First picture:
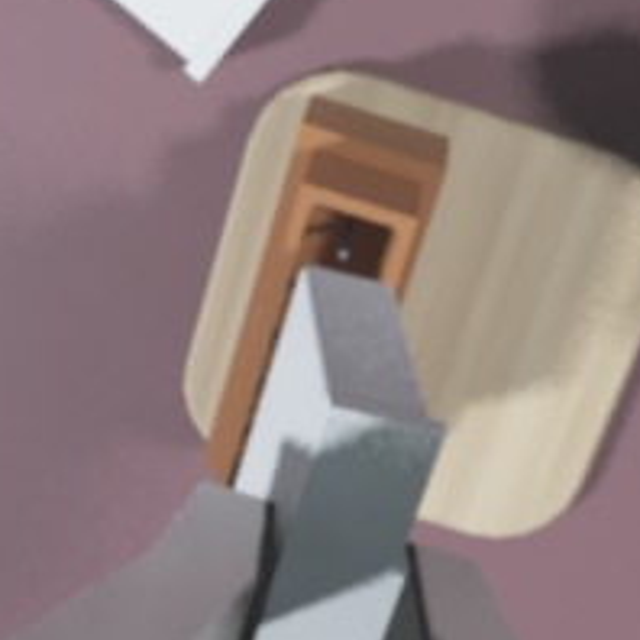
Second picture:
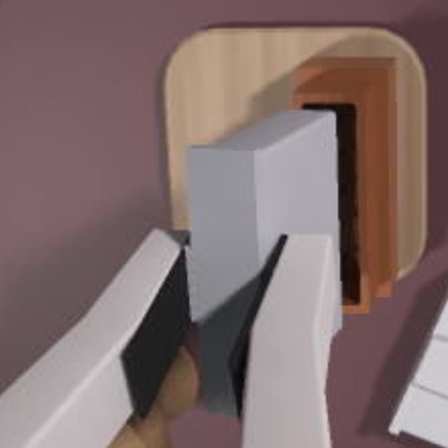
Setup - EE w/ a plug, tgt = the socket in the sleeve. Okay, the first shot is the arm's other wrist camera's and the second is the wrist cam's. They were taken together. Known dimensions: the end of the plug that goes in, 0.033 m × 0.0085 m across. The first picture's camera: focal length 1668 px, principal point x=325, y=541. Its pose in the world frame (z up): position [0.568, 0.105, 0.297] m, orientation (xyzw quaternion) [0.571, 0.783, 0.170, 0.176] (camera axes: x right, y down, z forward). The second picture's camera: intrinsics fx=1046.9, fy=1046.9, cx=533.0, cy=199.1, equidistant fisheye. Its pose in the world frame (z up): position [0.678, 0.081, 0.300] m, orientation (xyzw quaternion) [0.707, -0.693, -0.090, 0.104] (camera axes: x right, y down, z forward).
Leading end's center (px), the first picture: x=297, y=434
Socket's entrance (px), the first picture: x=306, y=370
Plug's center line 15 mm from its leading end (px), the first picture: x=309, y=516
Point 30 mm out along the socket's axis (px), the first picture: x=274, y=505
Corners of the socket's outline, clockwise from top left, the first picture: x=312, y=201, x=400, y=228, x=302, y=523, x=221, y=499
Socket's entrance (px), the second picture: x=330, y=206
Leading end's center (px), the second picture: x=311, y=221
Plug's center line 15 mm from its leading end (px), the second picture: x=273, y=252
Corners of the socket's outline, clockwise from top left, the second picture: x=300, y=102, x=356, y=102, x=361, y=305, x=308, y=304
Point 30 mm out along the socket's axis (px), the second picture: x=292, y=271
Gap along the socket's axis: 12.4 mm
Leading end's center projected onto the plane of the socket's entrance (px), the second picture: x=326, y=198
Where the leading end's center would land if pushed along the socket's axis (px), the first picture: x=309, y=384

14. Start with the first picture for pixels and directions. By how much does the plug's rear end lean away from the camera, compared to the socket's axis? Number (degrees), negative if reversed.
+1

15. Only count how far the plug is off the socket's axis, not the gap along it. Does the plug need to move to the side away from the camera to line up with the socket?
No

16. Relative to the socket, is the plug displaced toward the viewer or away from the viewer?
Away from the viewer

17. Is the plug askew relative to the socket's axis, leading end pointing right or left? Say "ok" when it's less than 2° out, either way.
Left

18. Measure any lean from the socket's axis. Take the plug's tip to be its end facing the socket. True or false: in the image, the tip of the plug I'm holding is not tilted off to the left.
False
